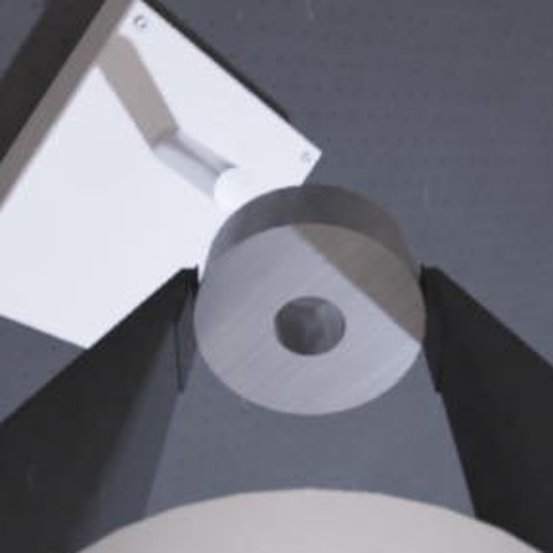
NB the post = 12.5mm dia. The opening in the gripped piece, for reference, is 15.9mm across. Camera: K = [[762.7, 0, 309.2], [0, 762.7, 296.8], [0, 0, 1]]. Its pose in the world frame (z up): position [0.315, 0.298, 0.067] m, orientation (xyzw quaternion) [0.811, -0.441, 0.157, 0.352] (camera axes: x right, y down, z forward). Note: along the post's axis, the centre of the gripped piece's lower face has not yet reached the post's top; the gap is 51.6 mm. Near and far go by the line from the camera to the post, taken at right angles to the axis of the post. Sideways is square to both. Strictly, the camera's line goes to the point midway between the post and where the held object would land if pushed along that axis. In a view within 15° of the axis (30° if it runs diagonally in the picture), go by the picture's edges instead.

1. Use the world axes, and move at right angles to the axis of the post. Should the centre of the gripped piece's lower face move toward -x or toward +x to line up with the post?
+x

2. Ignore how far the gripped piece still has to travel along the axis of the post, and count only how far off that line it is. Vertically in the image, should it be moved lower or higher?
Higher

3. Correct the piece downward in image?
No

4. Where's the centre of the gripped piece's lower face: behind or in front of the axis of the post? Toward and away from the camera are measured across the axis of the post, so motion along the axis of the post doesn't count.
In front

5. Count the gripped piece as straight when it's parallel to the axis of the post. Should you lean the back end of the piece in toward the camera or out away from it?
away

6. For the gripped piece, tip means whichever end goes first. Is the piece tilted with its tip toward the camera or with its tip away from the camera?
It's tilted 25.4° with its tip away from the camera.

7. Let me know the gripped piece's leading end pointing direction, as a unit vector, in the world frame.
[0.40, -0.40, -0.82]

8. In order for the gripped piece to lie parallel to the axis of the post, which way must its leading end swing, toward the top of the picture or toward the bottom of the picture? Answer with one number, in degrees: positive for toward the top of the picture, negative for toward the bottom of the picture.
-24.1

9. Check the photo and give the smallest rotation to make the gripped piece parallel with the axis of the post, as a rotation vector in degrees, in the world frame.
[24, 24, 0]

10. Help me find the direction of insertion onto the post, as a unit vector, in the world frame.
[0.00, 0.00, -1.00]

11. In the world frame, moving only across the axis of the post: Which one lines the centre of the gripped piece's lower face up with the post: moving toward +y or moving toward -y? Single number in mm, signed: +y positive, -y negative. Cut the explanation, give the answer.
-4.6

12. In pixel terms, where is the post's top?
(233, 188)

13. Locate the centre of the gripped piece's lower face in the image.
(309, 279)

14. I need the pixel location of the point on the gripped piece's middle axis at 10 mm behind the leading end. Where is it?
(309, 302)

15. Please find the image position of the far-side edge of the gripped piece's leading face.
(373, 344)

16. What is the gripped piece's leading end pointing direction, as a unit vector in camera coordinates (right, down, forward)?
[0.00, -0.54, 0.84]

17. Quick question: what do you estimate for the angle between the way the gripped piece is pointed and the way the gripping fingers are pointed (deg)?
8.1

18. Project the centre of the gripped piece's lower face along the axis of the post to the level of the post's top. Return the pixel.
(207, 204)
